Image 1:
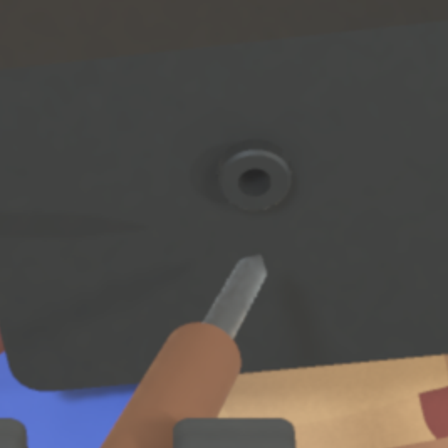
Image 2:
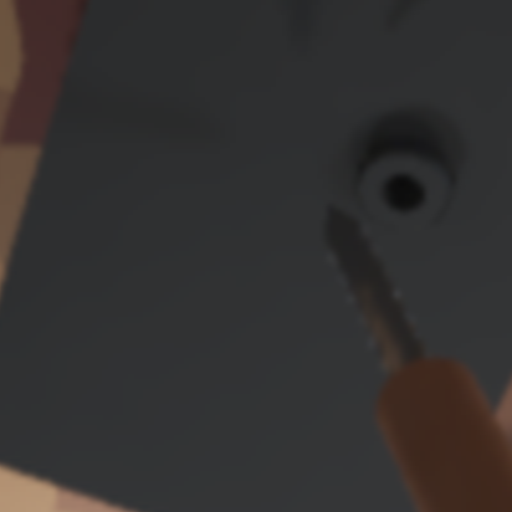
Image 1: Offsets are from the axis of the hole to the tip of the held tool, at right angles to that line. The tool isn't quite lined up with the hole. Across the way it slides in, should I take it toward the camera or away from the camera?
toward
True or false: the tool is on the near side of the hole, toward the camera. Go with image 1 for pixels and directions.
False
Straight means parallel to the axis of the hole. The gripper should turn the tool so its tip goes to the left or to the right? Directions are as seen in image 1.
So the tip goes to the left.
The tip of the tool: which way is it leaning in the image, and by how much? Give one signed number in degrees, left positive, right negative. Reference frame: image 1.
-12°
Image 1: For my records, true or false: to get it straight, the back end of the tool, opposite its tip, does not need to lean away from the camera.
False
